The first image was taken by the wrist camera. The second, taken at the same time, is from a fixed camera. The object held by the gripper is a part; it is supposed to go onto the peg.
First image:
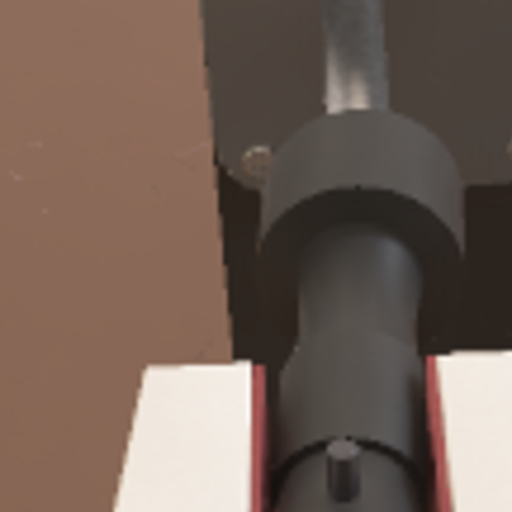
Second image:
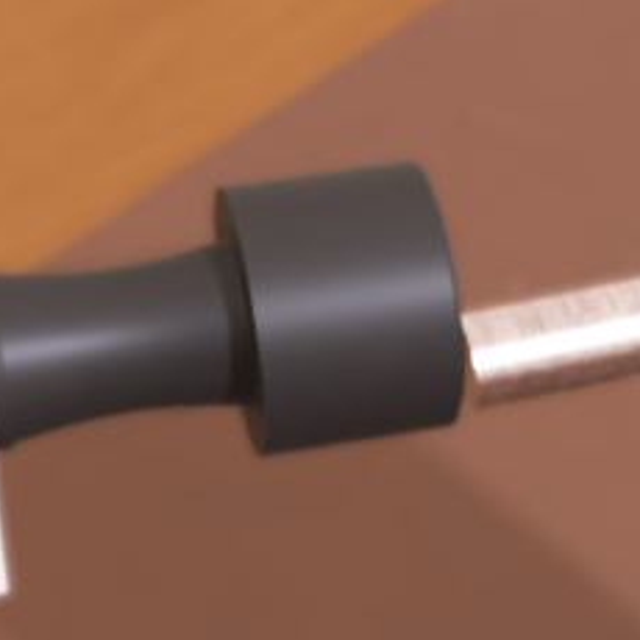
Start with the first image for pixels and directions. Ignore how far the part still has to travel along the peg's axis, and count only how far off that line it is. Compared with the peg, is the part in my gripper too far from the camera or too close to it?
It's too close to the camera.

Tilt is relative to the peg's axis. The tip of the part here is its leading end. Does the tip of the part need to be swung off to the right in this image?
No.

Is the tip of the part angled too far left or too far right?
Too far right
